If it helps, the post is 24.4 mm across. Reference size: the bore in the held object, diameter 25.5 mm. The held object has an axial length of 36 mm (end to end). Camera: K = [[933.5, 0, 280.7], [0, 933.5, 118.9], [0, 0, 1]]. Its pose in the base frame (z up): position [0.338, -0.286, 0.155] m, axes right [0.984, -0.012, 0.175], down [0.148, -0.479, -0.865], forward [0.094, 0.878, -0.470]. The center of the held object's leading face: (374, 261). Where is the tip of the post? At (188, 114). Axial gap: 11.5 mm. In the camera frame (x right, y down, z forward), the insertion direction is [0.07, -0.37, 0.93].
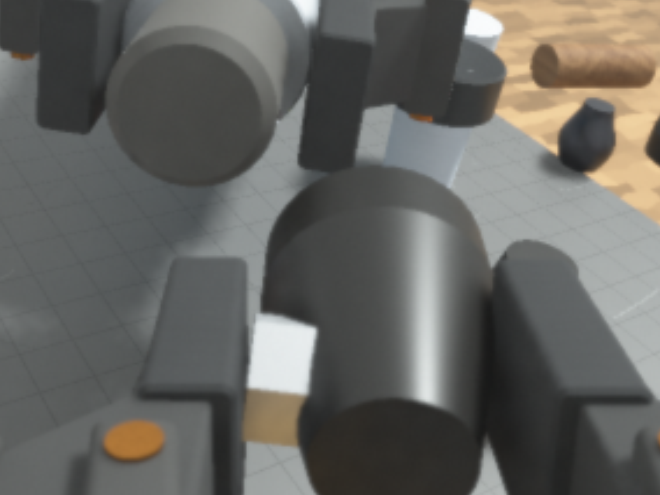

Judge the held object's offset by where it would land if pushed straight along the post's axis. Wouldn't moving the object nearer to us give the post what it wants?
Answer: Yes
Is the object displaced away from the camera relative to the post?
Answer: Yes
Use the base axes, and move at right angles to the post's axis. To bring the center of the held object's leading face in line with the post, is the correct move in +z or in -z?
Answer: +z
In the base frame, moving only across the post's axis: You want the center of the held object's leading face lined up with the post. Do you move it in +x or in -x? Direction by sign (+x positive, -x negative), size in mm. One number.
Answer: -28
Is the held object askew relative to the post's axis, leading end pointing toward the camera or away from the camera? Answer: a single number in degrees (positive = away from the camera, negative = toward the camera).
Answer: -2.4
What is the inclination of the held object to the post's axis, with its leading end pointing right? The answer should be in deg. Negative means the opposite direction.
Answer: -2.0
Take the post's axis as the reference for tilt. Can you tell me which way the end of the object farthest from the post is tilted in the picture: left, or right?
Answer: Right
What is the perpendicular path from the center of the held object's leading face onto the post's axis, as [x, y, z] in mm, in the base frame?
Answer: [-28.0, 3.9, 10.4]
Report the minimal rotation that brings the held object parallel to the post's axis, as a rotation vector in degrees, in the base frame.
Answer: [-2, 0, -2]
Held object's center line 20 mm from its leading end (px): (383, 359)
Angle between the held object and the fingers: 7.0 degrees
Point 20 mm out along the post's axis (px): (161, 175)
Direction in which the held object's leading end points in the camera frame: [0.04, -0.41, 0.91]
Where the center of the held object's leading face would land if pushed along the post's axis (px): (372, 219)
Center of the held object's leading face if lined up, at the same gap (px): (174, 147)
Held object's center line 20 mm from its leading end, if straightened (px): (378, 352)
